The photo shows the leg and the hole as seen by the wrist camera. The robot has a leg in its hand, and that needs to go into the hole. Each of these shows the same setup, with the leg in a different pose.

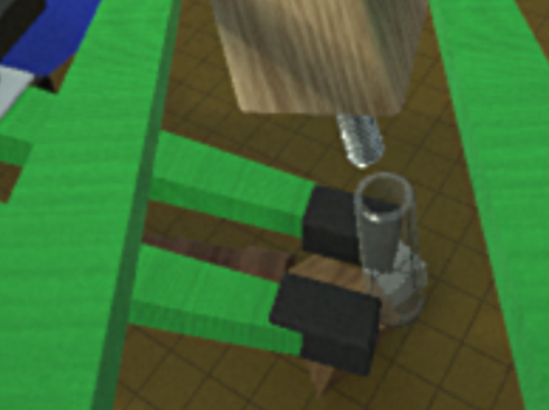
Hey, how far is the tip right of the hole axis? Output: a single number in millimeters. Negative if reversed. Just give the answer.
-2
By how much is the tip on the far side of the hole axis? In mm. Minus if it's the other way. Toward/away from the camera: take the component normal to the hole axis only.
3
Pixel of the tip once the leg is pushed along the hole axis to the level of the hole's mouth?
(369, 179)
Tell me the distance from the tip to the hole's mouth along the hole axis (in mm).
6

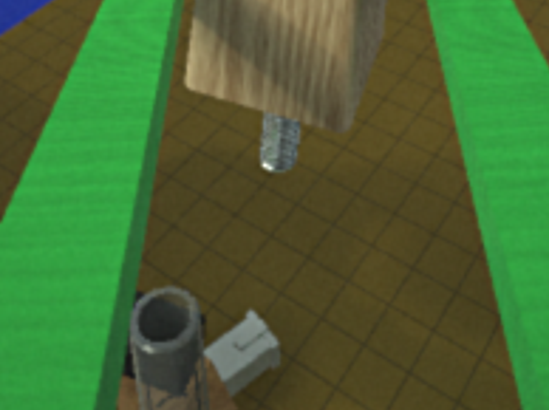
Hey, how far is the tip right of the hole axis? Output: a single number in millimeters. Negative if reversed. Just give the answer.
19
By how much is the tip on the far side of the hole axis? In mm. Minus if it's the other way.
23
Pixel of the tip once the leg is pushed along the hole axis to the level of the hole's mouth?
(278, 170)
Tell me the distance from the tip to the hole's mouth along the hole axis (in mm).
2

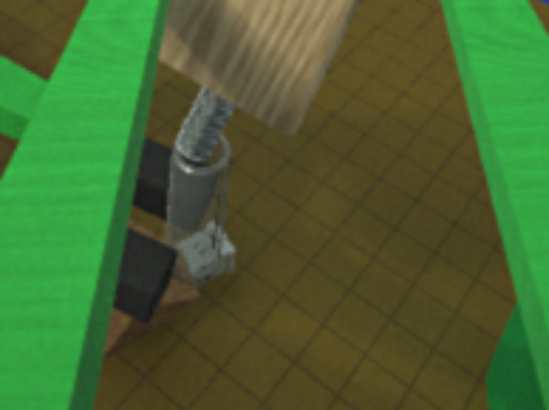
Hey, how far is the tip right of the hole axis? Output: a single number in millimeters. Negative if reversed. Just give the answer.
-2
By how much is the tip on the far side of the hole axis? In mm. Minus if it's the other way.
-3
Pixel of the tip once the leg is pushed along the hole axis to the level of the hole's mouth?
(191, 161)
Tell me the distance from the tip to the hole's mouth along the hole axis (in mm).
3

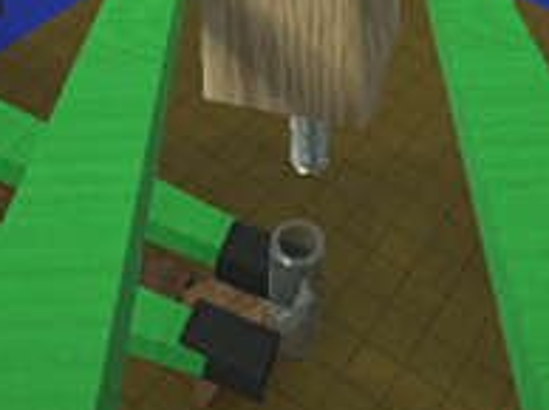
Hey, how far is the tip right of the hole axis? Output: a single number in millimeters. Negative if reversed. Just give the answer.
1
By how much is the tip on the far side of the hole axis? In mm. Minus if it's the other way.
-7
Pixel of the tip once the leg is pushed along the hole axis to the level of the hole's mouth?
(302, 273)
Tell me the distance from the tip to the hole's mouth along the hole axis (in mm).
26
